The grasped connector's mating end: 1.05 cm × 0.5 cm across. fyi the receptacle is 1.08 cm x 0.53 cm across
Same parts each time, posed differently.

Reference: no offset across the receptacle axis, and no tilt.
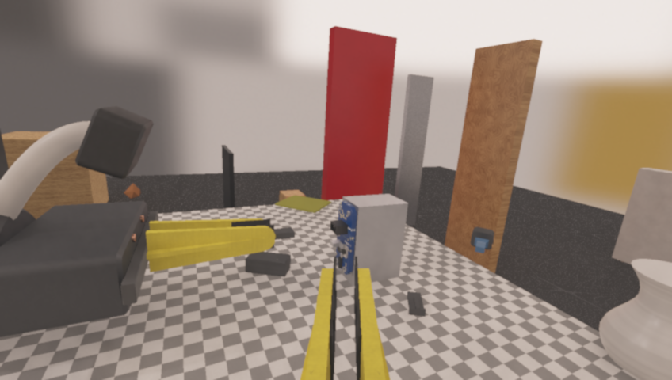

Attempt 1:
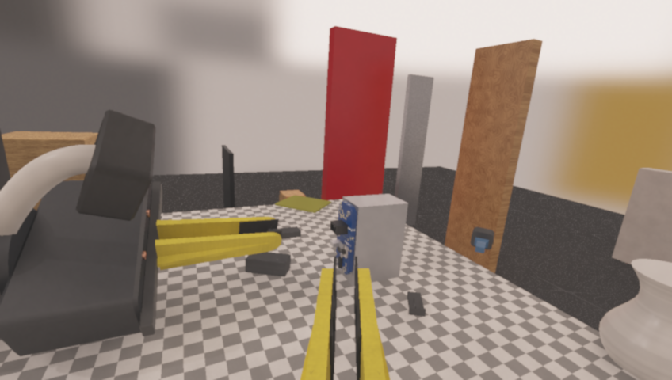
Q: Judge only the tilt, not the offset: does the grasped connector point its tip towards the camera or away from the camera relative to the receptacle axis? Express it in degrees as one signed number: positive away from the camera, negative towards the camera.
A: 0

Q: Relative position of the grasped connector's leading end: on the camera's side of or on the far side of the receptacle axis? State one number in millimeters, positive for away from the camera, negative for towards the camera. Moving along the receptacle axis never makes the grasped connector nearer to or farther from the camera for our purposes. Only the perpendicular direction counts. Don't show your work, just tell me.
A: 0.0

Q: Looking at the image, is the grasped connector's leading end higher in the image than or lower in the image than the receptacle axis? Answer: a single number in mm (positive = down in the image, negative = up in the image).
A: -0.1

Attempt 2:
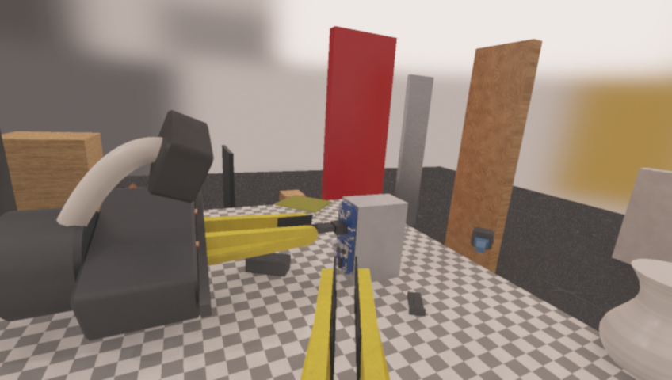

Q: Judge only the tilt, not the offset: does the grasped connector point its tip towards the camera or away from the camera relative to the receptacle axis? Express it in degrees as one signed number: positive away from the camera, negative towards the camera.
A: 2

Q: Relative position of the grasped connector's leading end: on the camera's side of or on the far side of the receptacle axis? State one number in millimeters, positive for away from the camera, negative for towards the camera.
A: 1.7

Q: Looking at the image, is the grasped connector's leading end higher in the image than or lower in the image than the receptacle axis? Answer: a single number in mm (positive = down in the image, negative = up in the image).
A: -1.0
